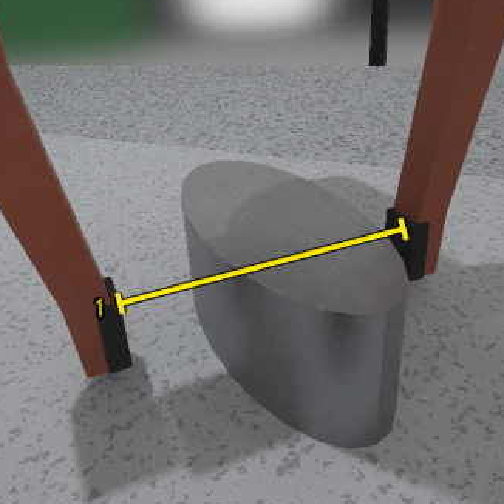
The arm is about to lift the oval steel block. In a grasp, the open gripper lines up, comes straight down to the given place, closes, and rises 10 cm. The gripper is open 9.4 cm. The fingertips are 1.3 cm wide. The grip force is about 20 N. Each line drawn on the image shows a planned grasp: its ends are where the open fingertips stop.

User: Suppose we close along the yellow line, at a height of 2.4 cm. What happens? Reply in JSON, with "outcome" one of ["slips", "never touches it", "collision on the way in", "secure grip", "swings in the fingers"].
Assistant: {"outcome": "secure grip"}
